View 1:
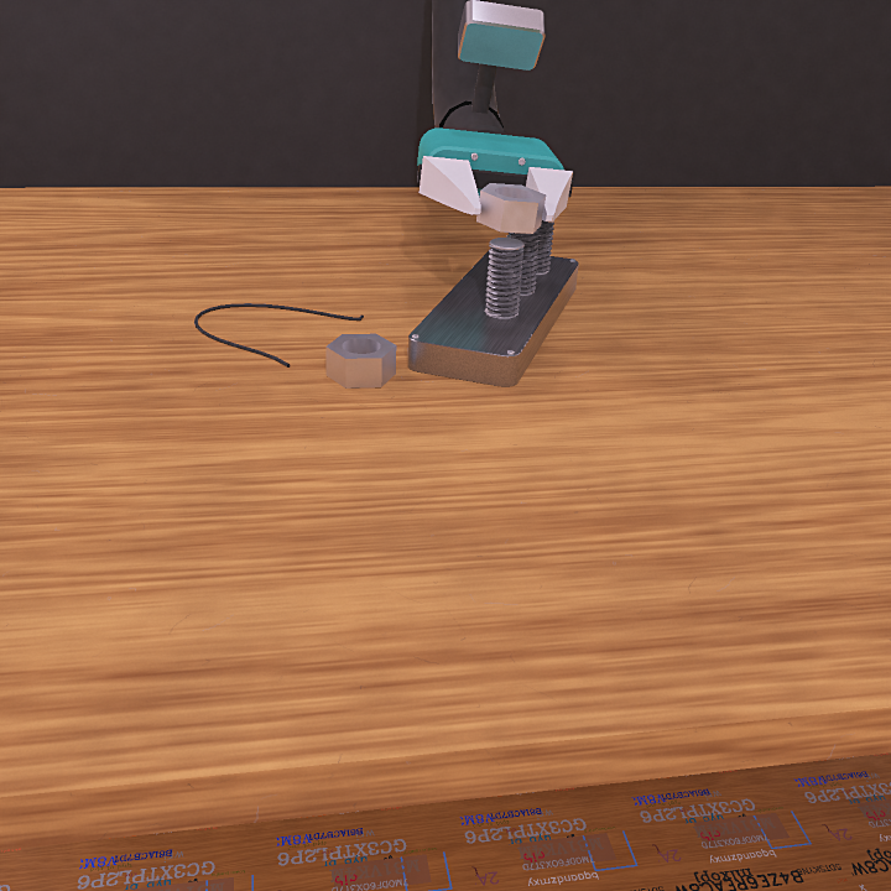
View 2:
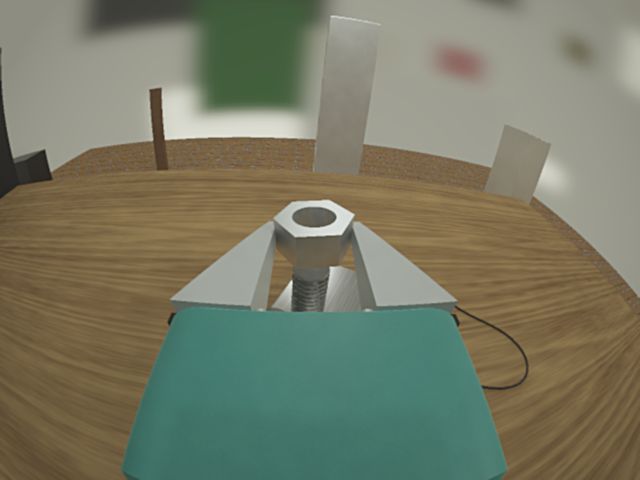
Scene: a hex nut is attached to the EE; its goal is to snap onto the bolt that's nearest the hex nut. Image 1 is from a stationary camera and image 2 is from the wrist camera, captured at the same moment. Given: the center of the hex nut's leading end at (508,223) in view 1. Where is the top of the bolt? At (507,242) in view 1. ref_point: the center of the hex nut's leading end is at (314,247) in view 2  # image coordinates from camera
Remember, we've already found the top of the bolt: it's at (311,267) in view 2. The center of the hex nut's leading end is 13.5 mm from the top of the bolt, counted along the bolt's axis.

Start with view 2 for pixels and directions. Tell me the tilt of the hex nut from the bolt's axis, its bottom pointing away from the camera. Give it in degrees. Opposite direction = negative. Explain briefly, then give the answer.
If it were straight, the hex nut would be seen about 54° from end-on
It's seen about 55° from end-on
Its tail end leans 55 - 54 = 1° away from the camera, so its bottom points towards the camera
Answer: -1
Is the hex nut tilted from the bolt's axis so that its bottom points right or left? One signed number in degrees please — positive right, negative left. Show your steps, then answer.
Bottom at (314,247)
20 mm back along its center line: (314,216)
If it were straight, that would be at (317,217)
The difference has a component of 3.0 px left
At about 1.85 px/mm, that's 3.0 / 1.85 = 1.6 mm
Its tail end leans asin(1.6 / 20) = 5° that way, so its bottom points right
Answer: 5
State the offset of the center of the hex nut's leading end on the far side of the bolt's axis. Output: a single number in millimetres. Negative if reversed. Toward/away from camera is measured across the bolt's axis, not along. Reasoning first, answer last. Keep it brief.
View 2: bottom at (314,247), bolt at (311,267)
View 1: bottom at (508,223), bolt at (507,242)
Let g be the gap along the axis, d the offset away from view 2's camera, and s the offset to the right in view 2
s ≈ 0.1 mm
In view 2 it looks 11.9 mm out along the axis: 0.76 g + 0.65 d = 11.9
In view 1 it looks 12.1 mm out along the axis: 0.95 g - 0.3 d - 0.04 s = 12.1
Solving: g = 13.5 mm, d = 2.5 mm
Answer: 2.5
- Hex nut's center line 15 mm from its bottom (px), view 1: (512,200)
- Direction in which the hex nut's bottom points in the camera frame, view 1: [-0.13, 0.86, 0.49]
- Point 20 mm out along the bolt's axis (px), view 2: (314,240)
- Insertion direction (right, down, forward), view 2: [-0.10, 0.82, 0.57]
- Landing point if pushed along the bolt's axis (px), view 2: (312,264)
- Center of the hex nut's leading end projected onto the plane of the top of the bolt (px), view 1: (507,243)
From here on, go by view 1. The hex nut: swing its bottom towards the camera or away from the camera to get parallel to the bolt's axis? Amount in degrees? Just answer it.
0°
